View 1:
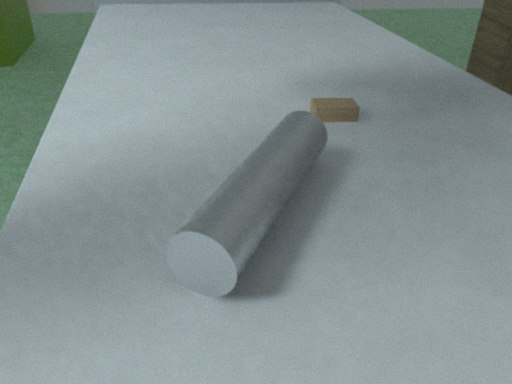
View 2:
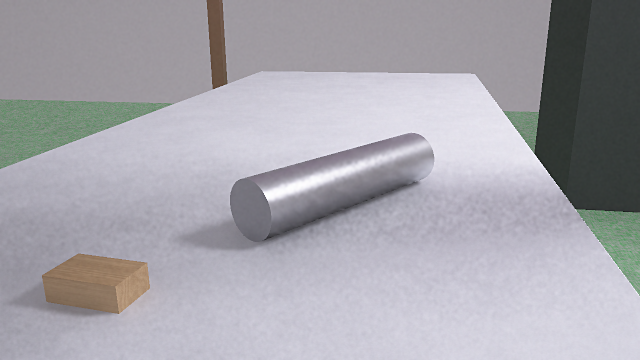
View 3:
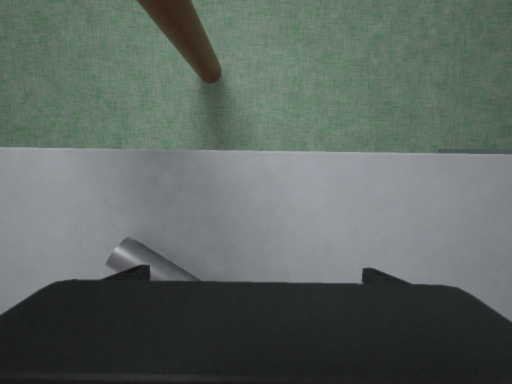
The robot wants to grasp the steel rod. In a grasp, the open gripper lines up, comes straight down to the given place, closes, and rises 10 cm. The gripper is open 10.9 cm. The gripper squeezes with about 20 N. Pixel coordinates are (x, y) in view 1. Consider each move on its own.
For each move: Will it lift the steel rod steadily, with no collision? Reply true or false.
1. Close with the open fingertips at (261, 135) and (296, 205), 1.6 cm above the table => false
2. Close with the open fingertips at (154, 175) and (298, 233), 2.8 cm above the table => false
